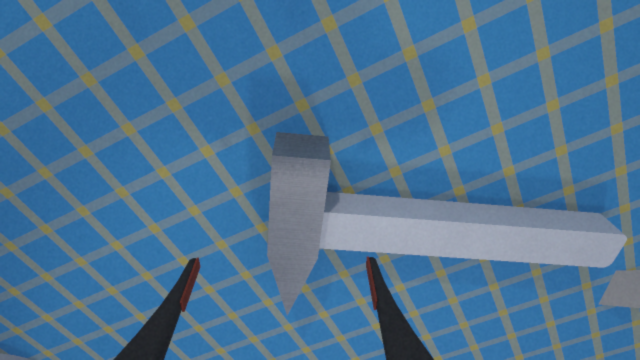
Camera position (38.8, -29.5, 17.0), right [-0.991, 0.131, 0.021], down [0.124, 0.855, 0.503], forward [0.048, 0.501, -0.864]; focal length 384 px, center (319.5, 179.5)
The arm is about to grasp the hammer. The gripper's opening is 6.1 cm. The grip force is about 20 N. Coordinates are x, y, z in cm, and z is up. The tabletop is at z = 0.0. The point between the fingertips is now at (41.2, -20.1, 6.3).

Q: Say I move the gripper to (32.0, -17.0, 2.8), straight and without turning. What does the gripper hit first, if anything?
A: Nothing
